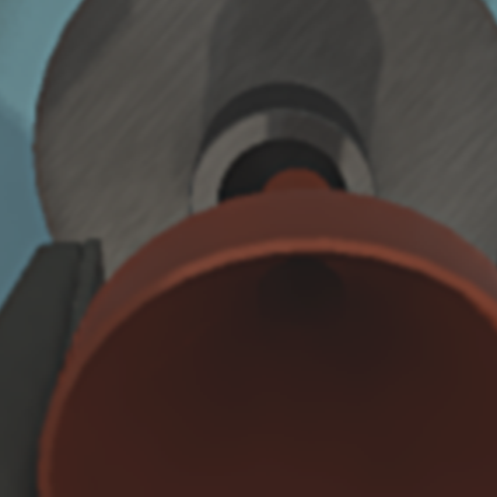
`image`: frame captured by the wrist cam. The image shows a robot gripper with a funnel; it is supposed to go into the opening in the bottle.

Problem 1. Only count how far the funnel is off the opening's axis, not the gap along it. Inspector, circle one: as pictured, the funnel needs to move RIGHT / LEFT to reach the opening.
Left

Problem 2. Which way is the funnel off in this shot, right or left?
It's off to the right.

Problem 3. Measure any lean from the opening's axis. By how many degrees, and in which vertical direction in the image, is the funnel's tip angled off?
5° up

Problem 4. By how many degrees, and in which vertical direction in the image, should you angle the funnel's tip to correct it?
5° down
